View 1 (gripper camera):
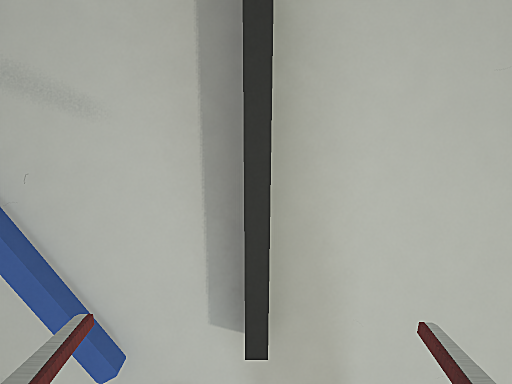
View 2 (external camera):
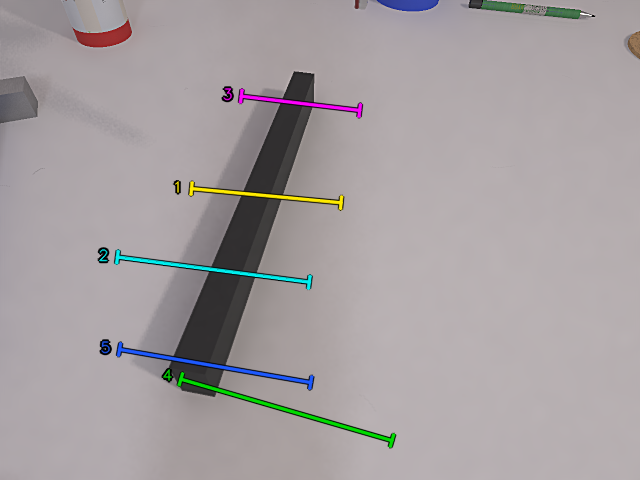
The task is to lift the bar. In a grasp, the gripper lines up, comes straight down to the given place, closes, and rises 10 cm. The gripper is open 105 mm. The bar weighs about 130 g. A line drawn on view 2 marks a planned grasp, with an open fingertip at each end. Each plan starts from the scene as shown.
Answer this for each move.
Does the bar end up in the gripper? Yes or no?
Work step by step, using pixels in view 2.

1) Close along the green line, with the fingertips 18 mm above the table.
Open fingertips: (180, 379) and (391, 440)
Way in: a finger hits the bar at (175, 369).
Answer: No

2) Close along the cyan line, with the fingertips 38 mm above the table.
Open fingertips: (117, 257) and (309, 282)
Way in: clear.
Between the pads: nothing. They close 8 mm short of it.
Answer: No
